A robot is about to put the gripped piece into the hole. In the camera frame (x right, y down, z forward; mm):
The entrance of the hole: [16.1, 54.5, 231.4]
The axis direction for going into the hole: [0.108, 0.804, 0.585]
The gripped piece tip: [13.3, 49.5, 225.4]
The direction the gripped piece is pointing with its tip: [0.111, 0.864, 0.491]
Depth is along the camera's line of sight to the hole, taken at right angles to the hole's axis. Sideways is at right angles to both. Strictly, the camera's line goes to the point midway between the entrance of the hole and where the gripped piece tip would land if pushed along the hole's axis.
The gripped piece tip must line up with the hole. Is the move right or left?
right

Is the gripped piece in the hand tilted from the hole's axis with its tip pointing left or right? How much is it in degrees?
0°

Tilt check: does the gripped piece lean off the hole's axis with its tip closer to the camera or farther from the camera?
closer

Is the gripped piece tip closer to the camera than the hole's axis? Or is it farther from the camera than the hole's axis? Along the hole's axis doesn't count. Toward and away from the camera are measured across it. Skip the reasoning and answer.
closer
